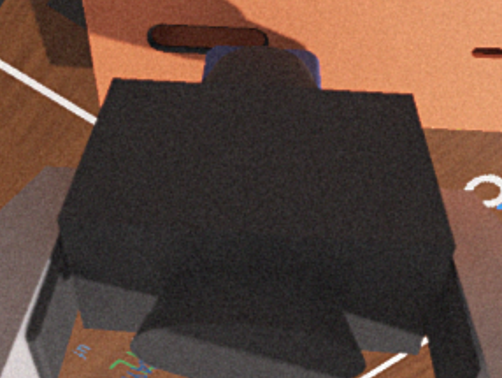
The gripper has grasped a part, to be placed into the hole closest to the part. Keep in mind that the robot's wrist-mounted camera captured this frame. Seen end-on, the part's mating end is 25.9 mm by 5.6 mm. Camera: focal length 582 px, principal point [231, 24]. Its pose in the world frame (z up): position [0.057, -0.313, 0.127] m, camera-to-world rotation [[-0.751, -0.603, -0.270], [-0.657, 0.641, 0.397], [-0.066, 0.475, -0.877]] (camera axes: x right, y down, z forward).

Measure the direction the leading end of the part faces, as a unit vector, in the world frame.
[0.05, -0.07, -1.00]

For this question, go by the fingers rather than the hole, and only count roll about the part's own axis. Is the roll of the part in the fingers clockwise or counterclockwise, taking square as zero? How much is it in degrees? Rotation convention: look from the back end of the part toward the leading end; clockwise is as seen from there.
0°

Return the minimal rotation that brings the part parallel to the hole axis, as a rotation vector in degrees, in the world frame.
[0, 0, 0]

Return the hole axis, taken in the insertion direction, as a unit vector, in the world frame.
[0.06, -0.07, -1.00]

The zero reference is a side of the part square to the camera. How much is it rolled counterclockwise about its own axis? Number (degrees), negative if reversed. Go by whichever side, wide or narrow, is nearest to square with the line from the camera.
0

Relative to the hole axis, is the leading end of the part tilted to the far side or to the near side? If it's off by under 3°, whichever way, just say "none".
none

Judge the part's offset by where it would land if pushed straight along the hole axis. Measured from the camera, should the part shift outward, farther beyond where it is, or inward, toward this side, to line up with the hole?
Inward

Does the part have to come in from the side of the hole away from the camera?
Yes

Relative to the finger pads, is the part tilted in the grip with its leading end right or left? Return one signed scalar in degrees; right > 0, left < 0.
0

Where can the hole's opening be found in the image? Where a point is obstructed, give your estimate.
[207, 40]

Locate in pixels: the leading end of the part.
[262, 57]

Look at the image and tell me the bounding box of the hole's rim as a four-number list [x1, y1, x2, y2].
[150, 27, 264, 53]

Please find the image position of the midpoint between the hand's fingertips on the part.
[254, 200]

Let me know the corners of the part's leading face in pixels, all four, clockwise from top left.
[209, 45], [316, 50], [314, 69], [210, 63]

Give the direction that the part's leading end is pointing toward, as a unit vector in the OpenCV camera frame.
[0.08, -0.55, 0.83]

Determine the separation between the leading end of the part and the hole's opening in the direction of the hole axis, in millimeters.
1 mm

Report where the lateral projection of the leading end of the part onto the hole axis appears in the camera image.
[206, 43]

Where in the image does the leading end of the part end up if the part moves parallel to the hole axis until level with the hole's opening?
[262, 53]
